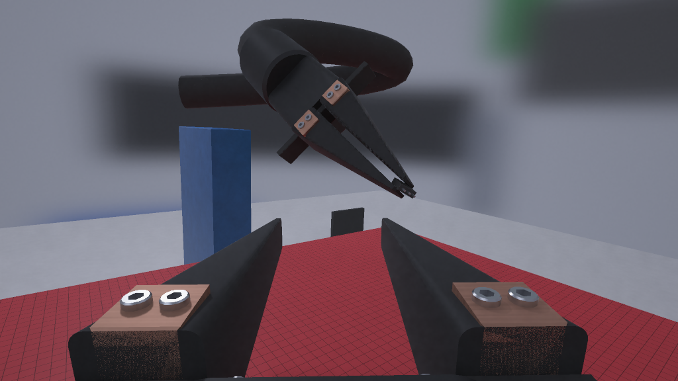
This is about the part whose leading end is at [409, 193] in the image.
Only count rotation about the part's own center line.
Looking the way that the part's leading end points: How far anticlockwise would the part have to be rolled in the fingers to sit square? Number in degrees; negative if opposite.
14
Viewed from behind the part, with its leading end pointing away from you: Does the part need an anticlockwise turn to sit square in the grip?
Yes
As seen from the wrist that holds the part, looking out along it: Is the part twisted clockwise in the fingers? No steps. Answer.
Yes
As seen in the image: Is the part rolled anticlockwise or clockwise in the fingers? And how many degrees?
Anticlockwise, 14°
